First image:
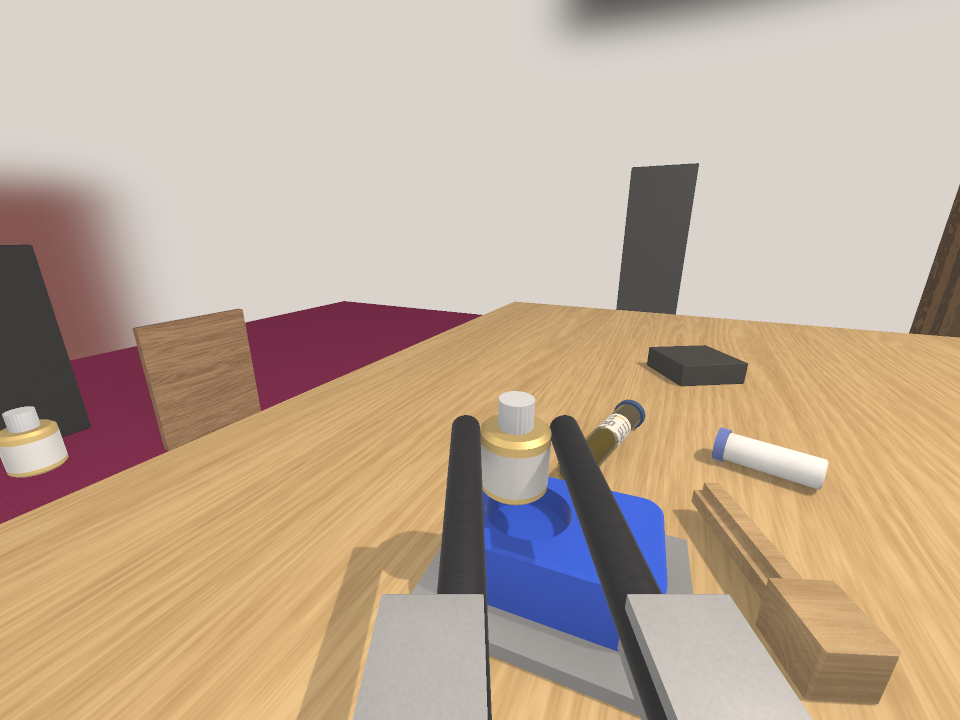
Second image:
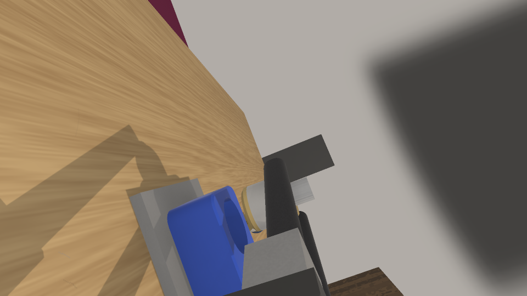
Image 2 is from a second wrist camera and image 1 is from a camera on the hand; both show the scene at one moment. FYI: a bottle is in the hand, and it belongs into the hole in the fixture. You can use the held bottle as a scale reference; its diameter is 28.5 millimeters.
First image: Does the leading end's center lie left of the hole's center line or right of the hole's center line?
left
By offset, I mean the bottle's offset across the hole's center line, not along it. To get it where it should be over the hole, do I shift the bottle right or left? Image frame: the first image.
right
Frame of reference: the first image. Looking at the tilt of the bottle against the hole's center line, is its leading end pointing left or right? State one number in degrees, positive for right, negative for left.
-0.5
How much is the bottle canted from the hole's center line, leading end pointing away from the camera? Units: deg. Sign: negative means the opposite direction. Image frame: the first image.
2.2
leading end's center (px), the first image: (513, 485)
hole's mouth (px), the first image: (527, 509)
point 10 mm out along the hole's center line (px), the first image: (528, 489)
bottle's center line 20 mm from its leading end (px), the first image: (514, 445)
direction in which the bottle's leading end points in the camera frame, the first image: [0.00, 0.94, 0.35]
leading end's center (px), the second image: (249, 209)
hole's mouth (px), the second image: (236, 224)
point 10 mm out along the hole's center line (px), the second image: (250, 219)
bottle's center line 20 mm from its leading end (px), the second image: (278, 199)
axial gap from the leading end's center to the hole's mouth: 12 mm
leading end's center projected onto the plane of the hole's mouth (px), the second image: (232, 216)
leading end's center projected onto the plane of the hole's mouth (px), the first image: (512, 508)
